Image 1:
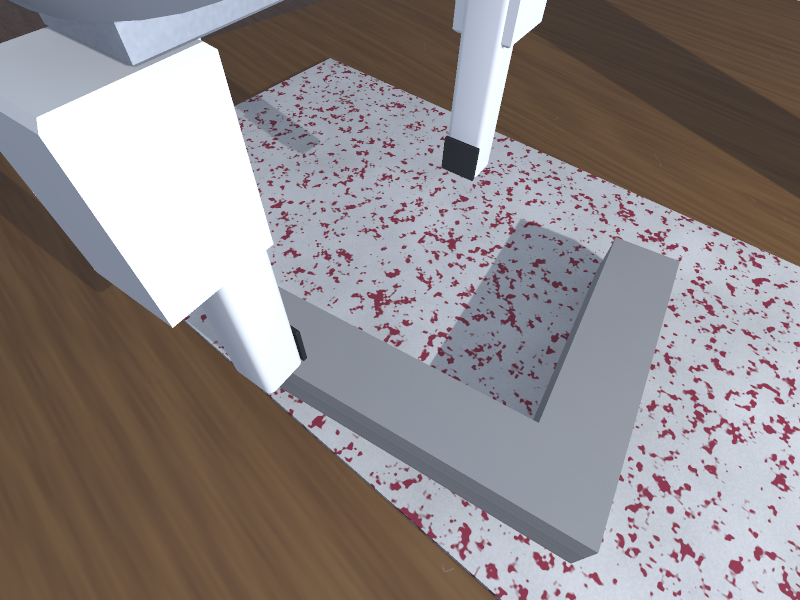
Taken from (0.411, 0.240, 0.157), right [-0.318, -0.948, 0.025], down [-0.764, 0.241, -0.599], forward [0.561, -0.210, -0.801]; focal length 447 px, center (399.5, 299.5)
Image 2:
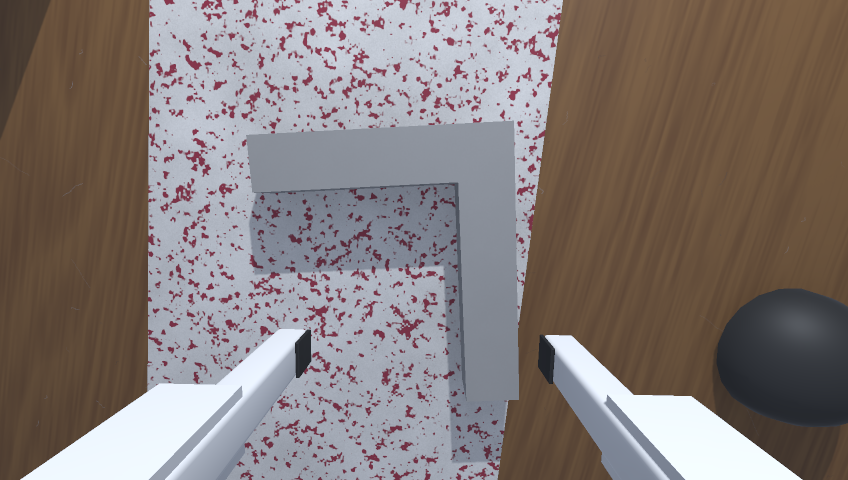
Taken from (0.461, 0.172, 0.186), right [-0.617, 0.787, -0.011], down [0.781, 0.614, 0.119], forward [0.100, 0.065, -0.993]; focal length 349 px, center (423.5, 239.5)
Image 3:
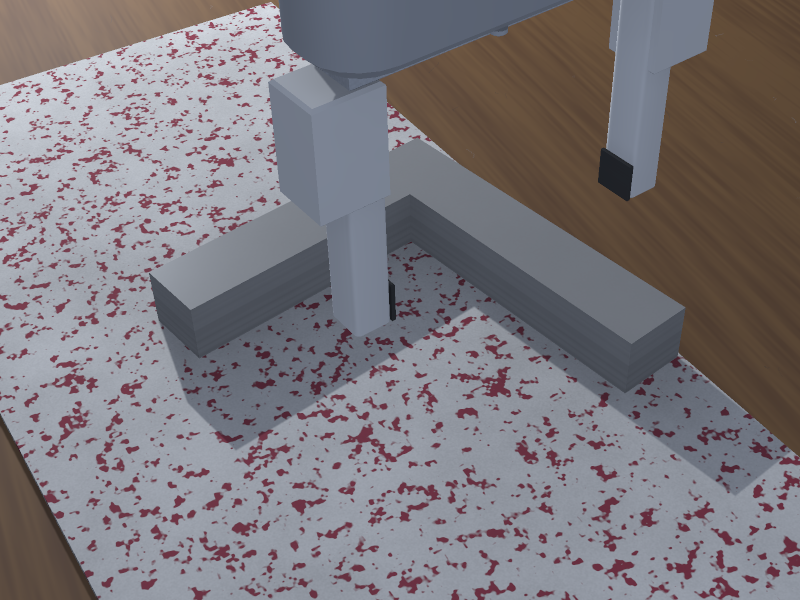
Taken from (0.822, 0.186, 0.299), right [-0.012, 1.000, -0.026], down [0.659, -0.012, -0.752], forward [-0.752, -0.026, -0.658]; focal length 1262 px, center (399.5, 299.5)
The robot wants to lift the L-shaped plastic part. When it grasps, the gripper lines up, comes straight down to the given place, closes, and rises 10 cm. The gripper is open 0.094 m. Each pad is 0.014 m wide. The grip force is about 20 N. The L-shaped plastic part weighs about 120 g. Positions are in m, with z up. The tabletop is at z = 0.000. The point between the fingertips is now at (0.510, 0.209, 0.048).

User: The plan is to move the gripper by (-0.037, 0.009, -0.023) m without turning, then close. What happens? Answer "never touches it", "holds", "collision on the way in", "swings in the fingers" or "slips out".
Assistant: never touches it

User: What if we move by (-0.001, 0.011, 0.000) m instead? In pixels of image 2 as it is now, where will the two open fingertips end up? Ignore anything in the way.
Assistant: (334, 360) and (560, 365)

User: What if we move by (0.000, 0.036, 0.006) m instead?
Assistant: (378, 405) and (612, 410)

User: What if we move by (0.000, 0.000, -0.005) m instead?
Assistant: (315, 340) and (535, 345)

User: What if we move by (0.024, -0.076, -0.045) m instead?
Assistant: (199, 259) and (374, 263)
